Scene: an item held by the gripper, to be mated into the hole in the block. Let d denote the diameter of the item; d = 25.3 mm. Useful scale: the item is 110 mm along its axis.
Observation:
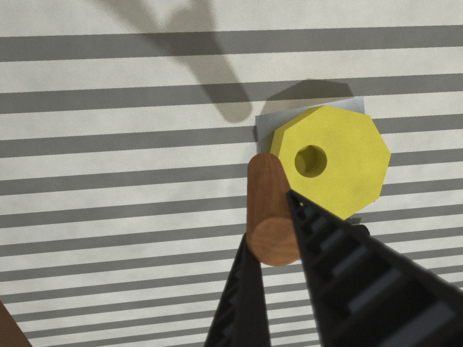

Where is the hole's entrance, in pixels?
(310, 161)
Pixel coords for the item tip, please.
(264, 168)
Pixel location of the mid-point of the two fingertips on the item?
(271, 216)
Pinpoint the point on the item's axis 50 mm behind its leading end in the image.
(268, 191)
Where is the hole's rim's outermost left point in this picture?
(294, 161)
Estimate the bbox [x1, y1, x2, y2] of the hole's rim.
[294, 144, 327, 177]
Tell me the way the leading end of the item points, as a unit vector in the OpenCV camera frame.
[0.05, -0.28, 0.96]
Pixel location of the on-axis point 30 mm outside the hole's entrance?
(323, 166)
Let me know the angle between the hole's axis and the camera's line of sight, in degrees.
18 degrees
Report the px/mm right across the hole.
1.3
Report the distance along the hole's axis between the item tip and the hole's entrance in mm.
Hard to tell from this far: probably 5 to 32 mm. A closer look would help.
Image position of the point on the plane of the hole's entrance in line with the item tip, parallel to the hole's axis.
(261, 165)
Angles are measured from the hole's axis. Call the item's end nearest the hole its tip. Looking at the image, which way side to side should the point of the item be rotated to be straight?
Left
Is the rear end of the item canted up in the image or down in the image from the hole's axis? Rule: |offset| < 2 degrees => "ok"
down
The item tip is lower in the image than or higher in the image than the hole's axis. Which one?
lower
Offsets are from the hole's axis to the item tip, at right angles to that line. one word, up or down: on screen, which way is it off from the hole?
down
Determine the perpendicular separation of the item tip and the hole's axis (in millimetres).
39.3 mm
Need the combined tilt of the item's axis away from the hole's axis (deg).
10 degrees
